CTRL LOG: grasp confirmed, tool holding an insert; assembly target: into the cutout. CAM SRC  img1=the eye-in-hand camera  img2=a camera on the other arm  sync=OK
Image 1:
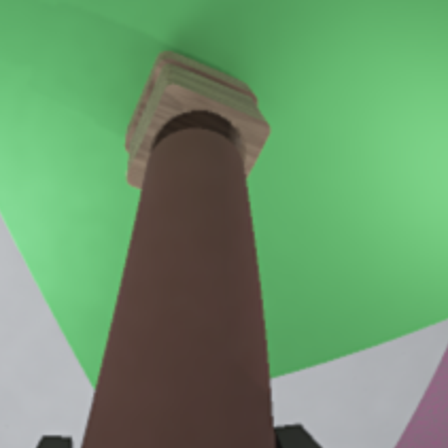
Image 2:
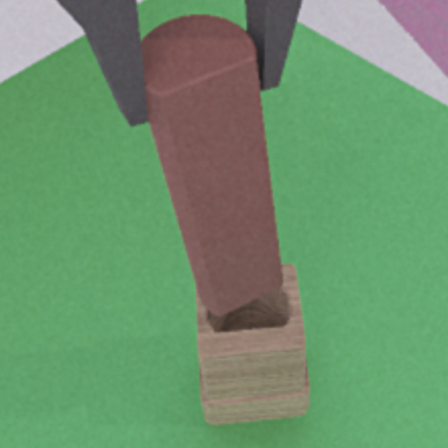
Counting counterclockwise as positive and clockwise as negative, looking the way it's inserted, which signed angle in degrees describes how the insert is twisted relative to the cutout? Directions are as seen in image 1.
22°
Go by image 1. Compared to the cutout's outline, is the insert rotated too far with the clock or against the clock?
against
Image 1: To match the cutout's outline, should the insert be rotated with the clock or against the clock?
with
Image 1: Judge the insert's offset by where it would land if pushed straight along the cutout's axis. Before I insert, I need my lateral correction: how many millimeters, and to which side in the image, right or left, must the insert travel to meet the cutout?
2.4 mm, right
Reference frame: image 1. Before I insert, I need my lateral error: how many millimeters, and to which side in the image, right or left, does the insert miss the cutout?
2.4 mm, left
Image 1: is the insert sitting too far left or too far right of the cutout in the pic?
too far left
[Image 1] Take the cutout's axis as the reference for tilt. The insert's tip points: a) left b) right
b
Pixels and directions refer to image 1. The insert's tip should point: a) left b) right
a
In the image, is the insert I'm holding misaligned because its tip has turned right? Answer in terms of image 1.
Yes
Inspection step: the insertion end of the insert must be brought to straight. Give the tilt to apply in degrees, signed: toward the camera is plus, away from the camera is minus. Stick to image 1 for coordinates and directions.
-2°
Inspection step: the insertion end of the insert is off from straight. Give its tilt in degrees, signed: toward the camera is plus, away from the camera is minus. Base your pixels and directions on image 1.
2°
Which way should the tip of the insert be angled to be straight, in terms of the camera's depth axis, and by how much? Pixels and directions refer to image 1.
Away from the camera, 2°
